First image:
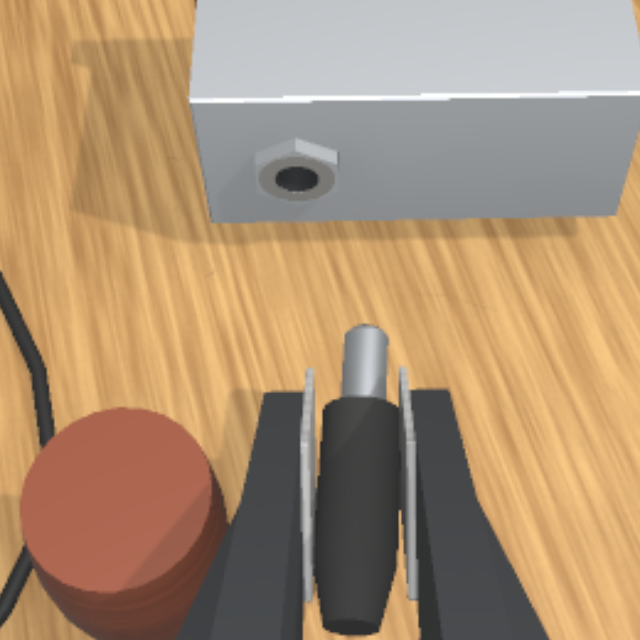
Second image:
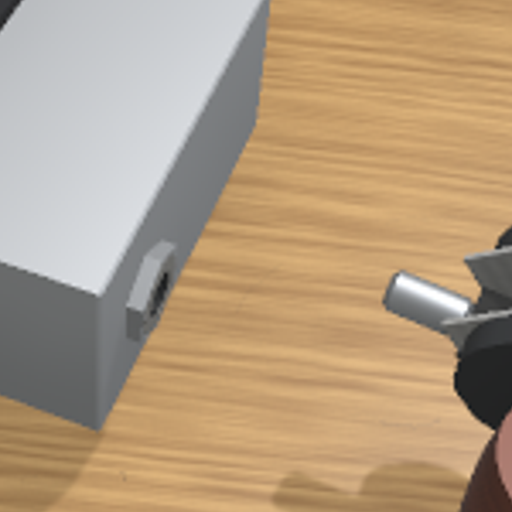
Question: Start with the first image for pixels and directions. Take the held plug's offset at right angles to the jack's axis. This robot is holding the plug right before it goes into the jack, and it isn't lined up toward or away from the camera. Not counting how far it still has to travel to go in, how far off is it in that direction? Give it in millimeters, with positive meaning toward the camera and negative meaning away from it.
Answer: +4.9 mm

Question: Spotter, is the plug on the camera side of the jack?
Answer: Yes

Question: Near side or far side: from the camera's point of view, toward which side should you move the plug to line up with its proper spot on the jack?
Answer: Far side

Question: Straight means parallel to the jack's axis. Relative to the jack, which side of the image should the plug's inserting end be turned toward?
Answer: Left

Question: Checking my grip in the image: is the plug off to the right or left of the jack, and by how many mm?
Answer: Right, 9.2 mm

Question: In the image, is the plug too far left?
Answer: No

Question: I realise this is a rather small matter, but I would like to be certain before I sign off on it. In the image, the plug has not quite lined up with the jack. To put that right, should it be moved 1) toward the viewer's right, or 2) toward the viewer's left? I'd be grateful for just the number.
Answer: 2
